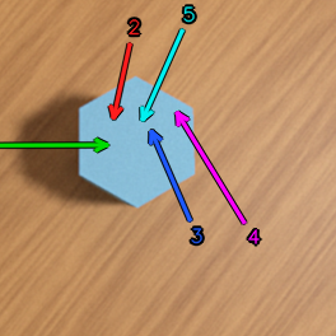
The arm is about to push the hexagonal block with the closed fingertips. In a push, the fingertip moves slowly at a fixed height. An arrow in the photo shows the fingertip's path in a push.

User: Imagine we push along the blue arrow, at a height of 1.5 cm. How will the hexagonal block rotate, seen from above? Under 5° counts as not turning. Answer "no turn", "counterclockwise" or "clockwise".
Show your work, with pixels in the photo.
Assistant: The push goes from [189, 220] to [151, 131].
In the photo, it goes mostly up.
The center of mass is at [131, 146].
The push's line passes right of the center of mass.
Pushing up, right of the center of mass, turns it counterclockwise.
Answer: counterclockwise
